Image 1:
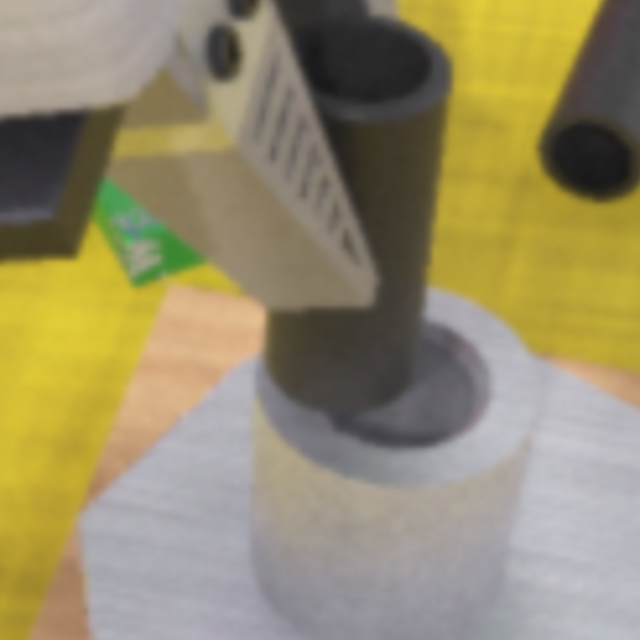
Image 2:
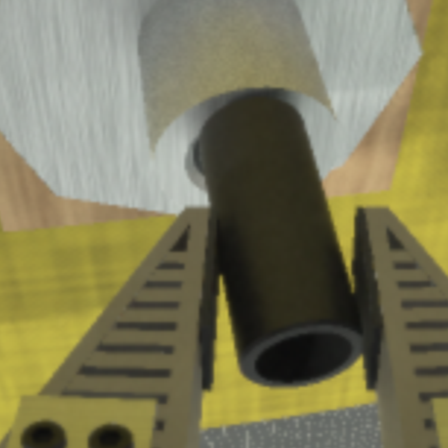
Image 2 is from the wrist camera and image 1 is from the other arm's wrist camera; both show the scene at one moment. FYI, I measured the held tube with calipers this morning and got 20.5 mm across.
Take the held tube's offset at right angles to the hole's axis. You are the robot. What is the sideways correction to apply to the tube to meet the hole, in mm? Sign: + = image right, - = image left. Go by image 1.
+8 mm
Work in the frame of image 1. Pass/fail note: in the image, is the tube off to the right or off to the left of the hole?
Off to the left
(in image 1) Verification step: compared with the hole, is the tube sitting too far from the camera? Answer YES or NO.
YES
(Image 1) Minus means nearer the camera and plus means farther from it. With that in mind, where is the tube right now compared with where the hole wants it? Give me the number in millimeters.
+1 mm
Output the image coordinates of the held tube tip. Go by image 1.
(341, 357)
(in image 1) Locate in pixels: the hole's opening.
(397, 379)
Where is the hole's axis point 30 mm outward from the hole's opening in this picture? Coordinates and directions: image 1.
(418, 206)
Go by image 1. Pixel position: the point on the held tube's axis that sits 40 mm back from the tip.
(359, 117)
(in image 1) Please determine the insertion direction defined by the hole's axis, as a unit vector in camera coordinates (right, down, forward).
[-0.09, 0.62, 0.78]
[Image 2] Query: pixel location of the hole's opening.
(247, 157)
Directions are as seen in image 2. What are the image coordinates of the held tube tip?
(252, 136)
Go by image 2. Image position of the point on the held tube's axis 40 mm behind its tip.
(293, 315)
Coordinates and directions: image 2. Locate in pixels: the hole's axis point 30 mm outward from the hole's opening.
(277, 282)
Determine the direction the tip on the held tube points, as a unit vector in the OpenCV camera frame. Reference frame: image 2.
[-0.18, -0.71, 0.69]
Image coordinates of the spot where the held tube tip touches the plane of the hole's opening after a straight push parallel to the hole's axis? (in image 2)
(250, 129)
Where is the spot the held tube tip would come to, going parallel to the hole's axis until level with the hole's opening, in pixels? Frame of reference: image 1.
(340, 367)
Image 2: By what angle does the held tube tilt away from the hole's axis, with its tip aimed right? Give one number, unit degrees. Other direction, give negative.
0
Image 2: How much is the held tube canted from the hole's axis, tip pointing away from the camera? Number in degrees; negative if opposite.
0
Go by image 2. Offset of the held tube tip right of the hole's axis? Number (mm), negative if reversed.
2
